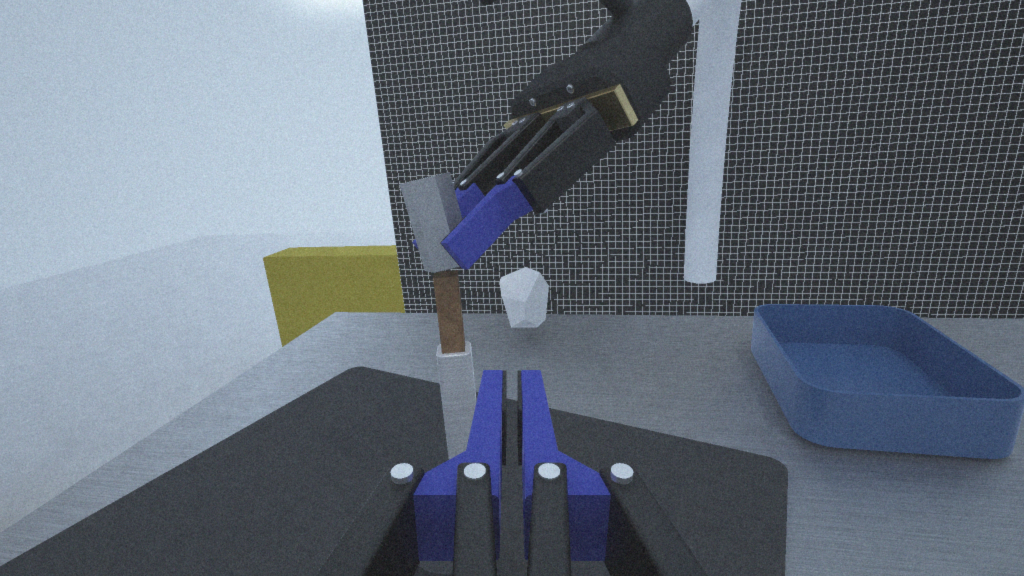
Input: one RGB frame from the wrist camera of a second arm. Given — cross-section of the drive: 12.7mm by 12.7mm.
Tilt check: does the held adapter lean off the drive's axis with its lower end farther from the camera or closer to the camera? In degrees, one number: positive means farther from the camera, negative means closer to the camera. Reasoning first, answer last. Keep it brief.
If it were straight, the held adapter would be seen about 76° from end-on
It's seen about 79° from end-on
Its upper end leans 79 - 76 = 3° farther from the camera, so its lower end points closer to the camera
=> -3

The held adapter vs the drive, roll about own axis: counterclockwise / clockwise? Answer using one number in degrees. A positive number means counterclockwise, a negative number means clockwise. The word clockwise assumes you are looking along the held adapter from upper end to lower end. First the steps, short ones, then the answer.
Across its lower end, its midline runs from (429, 272) to (467, 258)
Matched to the drive, that would run from (427, 270) to (469, 260)
So it's rolled about 28° counterclockwise
=> 28
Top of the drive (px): (445, 274)
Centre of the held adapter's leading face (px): (448, 265)
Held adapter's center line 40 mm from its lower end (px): (428, 190)
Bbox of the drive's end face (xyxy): [432, 270, 458, 278]
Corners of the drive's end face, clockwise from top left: (434, 272), (458, 270), (457, 276), (432, 278)
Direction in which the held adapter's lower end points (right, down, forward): [0.23, 0.94, 0.26]
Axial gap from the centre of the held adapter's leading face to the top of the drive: 4.7 mm
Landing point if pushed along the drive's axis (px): (449, 273)
